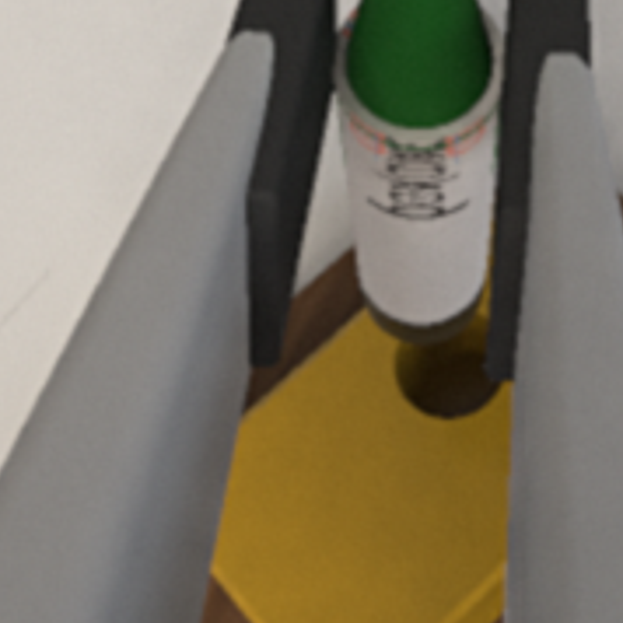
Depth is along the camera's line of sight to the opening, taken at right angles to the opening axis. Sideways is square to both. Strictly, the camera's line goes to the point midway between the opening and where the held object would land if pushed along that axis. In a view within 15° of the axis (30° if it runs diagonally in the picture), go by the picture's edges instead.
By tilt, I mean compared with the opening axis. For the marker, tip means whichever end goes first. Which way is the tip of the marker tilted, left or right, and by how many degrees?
Left, 6 degrees
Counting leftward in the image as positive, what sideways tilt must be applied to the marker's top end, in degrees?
6°
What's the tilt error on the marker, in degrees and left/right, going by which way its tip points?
6° left
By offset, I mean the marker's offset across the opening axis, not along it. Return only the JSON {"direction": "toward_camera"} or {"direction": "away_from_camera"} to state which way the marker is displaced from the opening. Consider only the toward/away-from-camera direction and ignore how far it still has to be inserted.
{"direction": "away_from_camera"}
